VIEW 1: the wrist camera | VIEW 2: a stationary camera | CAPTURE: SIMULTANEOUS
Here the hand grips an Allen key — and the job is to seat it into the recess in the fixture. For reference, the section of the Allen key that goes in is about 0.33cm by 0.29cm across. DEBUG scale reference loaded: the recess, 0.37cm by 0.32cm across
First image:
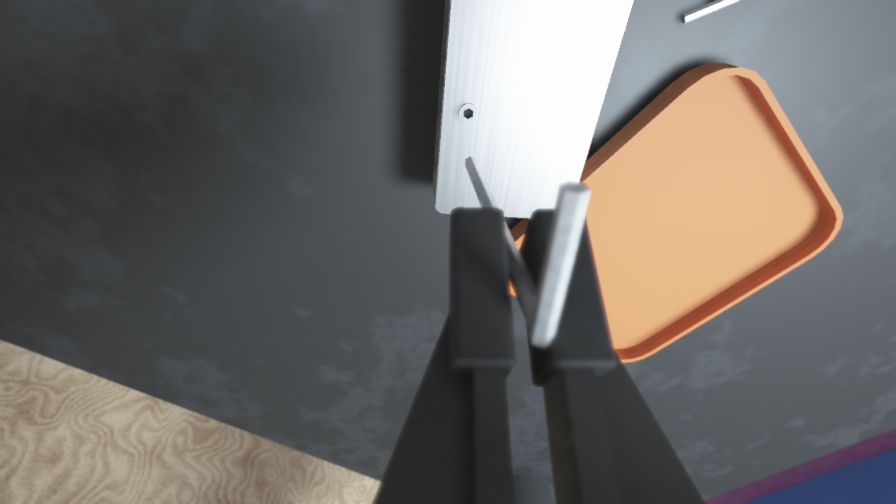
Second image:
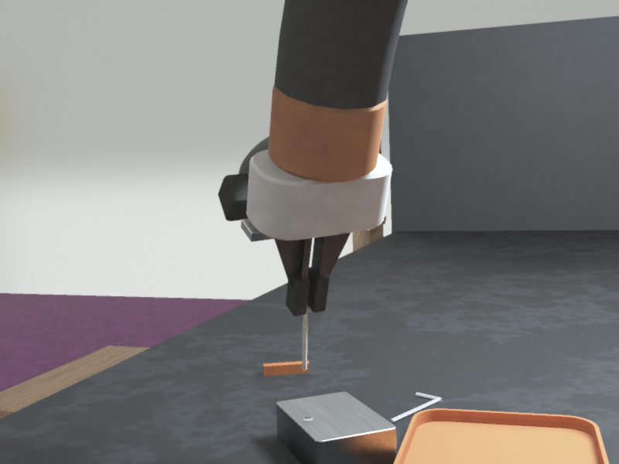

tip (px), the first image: [470, 161]
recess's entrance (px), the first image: [468, 113]
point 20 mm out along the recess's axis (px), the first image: [475, 133]
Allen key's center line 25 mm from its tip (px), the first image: [488, 205]
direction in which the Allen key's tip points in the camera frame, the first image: [-0.11, -0.57, 0.81]
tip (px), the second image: [304, 369]
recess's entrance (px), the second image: [308, 417]
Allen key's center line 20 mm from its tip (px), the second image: [305, 338]
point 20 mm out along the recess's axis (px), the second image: [306, 387]
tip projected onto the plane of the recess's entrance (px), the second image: [306, 419]
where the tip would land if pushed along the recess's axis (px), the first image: [460, 123]

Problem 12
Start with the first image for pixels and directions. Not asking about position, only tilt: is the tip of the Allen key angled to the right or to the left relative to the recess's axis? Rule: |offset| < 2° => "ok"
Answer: left

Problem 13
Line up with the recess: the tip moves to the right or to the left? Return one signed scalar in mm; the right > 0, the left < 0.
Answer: 3.6

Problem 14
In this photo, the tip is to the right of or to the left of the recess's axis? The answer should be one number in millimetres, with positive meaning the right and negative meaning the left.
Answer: -3.6

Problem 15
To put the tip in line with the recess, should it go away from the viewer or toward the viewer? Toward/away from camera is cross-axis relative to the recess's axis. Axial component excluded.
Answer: toward

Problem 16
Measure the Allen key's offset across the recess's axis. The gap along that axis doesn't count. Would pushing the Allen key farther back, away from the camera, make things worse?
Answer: Yes

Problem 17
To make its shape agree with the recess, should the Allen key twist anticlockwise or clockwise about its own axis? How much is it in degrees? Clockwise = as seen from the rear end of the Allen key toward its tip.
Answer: 4° clockwise
